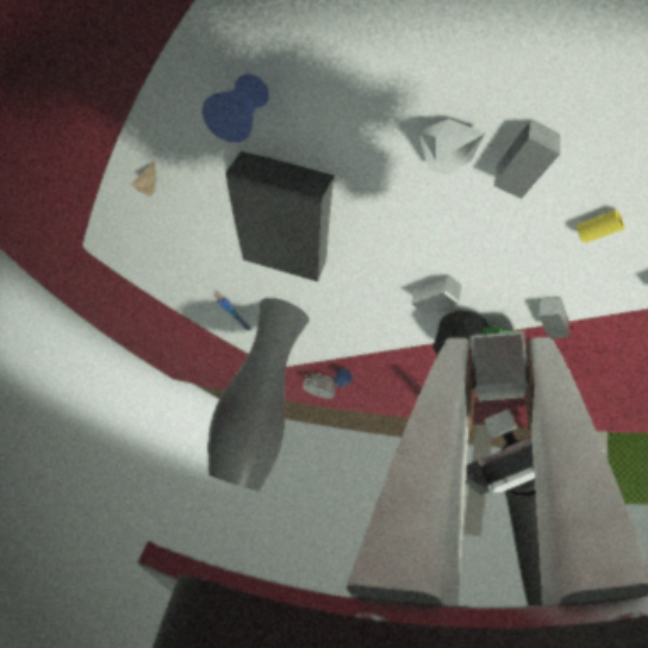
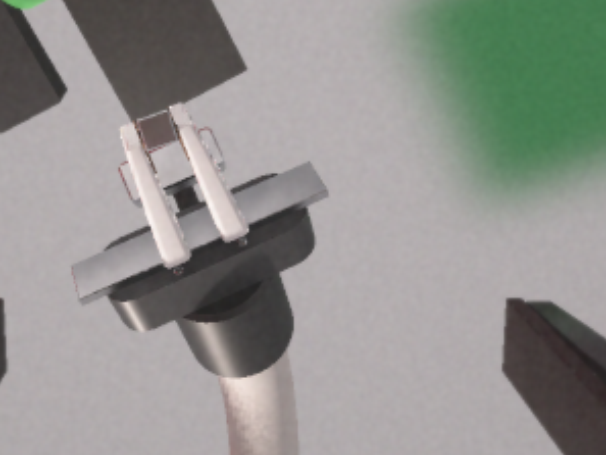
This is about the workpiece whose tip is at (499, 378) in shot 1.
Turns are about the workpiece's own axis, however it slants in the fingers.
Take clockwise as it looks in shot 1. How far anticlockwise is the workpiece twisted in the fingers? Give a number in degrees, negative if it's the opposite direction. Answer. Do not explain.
4
